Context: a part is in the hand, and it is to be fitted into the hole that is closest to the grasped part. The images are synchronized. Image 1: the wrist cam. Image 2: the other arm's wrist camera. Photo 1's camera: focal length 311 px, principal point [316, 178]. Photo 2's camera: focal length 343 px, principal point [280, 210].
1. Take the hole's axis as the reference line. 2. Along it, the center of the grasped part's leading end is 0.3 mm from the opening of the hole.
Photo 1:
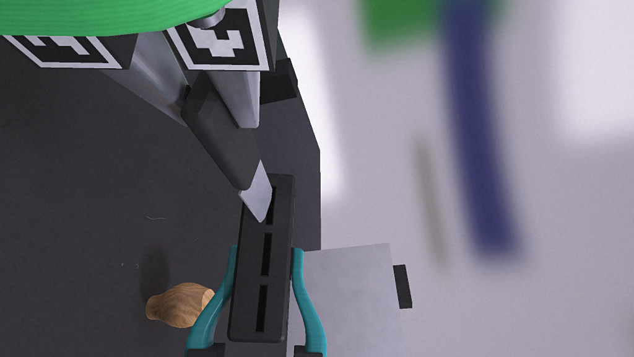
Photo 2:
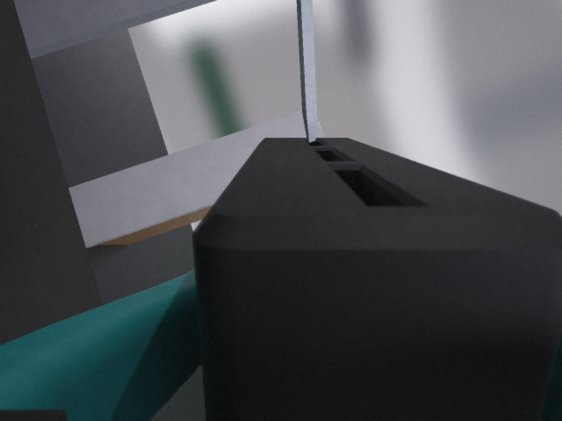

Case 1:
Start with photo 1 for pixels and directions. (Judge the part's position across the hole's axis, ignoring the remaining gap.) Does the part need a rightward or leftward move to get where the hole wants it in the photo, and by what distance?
Rightward, 2 mm

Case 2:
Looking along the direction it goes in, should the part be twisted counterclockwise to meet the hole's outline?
Yes.

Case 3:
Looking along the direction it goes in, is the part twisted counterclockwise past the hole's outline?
No.

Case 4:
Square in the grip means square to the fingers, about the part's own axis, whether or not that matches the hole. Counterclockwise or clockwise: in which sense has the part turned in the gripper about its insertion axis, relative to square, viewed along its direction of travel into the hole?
Clockwise

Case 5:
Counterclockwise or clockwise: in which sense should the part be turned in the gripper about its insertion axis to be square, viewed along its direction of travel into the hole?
Counterclockwise

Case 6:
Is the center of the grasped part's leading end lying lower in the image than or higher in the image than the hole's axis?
Lower

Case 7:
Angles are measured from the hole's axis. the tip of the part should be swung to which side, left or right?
left

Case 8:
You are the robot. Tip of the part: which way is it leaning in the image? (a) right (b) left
a

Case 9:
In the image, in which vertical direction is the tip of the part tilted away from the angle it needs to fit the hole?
Down
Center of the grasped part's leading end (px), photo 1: [267, 208]
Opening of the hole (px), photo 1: [270, 205]
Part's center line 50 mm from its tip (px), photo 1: [253, 183]
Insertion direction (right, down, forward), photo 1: [-0.08, 0.30, 0.95]
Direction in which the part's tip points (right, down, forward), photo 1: [-0.01, 0.34, 0.94]
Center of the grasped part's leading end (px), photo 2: [311, 141]
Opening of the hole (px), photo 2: [316, 141]
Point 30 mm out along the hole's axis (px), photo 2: [319, 32]
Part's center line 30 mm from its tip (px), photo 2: [306, 30]
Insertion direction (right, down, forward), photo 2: [0.00, 0.96, 0.27]
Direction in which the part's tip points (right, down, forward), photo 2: [0.07, 0.97, 0.23]
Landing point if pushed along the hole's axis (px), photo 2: [311, 142]
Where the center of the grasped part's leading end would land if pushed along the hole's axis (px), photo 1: [267, 208]

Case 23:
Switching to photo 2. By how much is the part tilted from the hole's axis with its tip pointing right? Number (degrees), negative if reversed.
4

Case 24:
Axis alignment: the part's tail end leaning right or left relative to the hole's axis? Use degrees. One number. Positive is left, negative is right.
4
